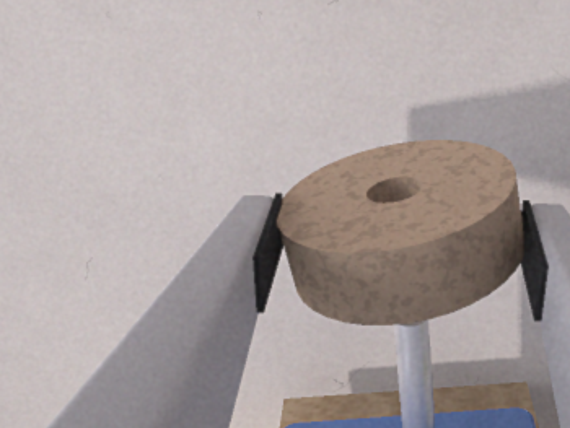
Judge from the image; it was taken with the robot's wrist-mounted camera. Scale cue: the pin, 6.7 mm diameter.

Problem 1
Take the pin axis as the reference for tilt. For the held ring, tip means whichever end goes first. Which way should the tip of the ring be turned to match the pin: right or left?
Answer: Left
